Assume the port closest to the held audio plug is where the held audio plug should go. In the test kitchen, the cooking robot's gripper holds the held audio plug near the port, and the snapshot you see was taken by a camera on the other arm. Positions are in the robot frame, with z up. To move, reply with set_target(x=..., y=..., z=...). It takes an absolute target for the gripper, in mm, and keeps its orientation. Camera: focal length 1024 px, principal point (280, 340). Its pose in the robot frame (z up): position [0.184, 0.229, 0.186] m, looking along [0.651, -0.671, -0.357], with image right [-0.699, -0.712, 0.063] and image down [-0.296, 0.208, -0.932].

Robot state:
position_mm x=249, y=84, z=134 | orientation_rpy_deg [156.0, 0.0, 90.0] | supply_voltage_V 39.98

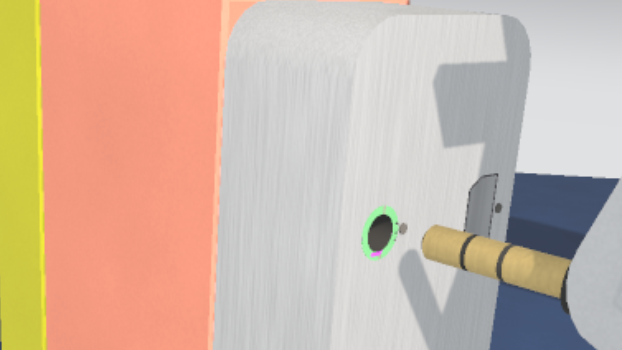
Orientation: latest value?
[156.0, 0.0, 90.0]
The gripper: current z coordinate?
134 mm
